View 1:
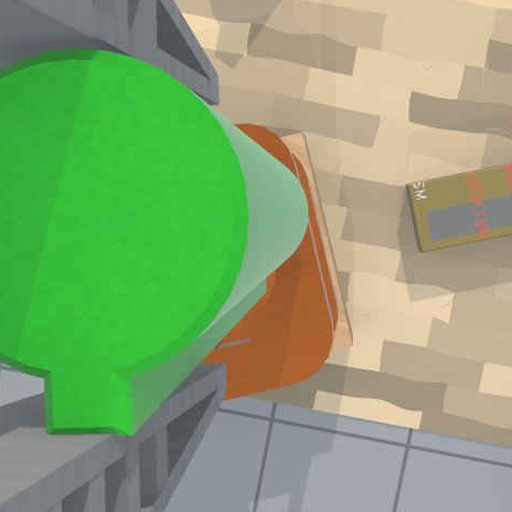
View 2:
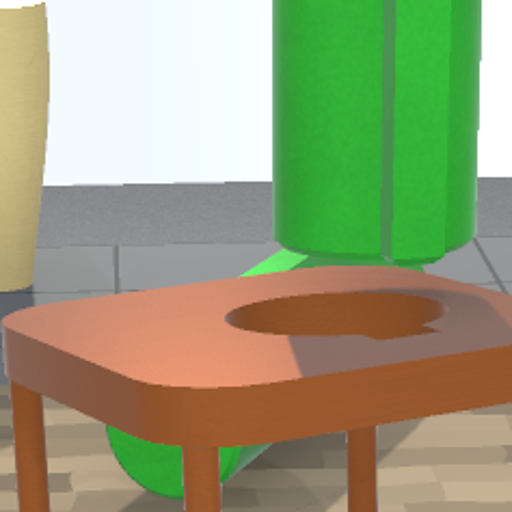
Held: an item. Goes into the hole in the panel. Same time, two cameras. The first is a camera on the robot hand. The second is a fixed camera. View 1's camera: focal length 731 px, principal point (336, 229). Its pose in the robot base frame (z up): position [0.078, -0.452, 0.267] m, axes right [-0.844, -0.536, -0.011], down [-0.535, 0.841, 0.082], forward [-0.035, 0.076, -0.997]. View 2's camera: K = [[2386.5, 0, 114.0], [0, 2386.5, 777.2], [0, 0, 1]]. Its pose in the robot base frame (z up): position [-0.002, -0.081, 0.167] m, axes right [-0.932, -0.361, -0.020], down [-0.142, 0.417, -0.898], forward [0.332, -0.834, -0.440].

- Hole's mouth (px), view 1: (215, 267)
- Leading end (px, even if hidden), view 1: (249, 213)
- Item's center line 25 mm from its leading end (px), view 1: (235, 213)
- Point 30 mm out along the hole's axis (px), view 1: (189, 274)
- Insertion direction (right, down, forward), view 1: [0.03, 0.00, 1.00]
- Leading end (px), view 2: (373, 242)
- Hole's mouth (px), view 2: (335, 313)
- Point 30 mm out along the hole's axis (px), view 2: (331, 100)
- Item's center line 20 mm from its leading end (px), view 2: (375, 105)
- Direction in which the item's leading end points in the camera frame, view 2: [0.03, 0.92, 0.39]
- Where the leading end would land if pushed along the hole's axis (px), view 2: (374, 290)
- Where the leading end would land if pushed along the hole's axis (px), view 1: (253, 214)

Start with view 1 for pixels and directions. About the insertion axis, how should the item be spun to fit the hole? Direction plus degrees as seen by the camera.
CCW 12°

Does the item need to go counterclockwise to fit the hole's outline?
Yes

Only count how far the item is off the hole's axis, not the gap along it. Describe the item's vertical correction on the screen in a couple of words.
Move it down

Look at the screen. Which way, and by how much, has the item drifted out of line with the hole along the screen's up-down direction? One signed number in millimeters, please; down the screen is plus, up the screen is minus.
-14.4 mm

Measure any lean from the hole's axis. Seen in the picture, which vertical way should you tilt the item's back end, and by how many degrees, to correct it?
Up, 2°

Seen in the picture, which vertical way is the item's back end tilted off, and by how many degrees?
Down, 2°

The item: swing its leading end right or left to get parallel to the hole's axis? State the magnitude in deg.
1° right

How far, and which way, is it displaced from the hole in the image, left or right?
10.3 mm right

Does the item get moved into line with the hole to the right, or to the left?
left

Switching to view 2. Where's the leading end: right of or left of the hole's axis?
Right
